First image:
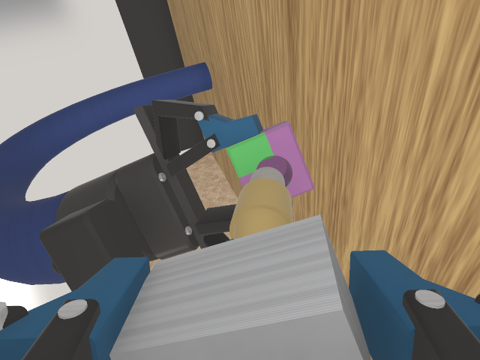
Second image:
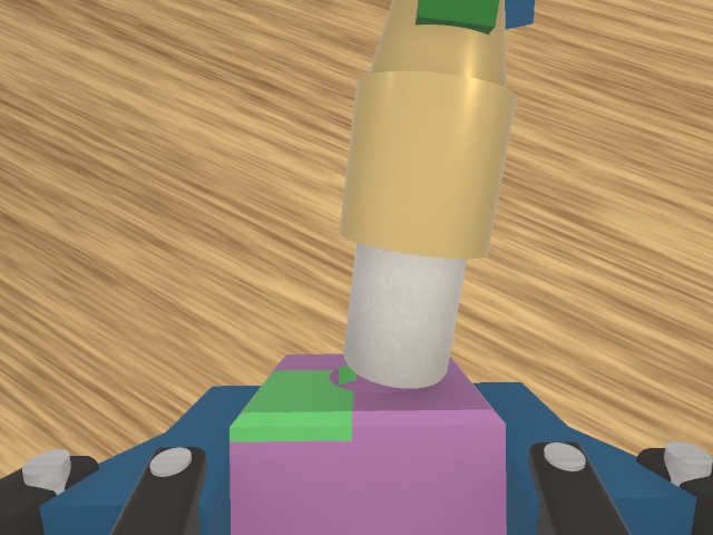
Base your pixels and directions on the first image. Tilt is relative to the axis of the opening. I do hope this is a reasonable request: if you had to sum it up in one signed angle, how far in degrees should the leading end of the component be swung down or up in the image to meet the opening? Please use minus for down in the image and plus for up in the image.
-11°
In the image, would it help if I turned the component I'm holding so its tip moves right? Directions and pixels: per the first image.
No
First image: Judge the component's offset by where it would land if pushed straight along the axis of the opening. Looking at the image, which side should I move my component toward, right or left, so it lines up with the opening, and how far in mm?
Right, 3.6 mm
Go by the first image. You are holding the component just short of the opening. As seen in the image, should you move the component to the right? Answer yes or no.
Yes
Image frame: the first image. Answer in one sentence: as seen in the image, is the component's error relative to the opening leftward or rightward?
Its error is leftward.
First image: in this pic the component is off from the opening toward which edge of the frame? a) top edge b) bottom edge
b
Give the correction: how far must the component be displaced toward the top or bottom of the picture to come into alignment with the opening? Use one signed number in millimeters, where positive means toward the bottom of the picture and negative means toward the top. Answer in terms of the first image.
-3.6 mm
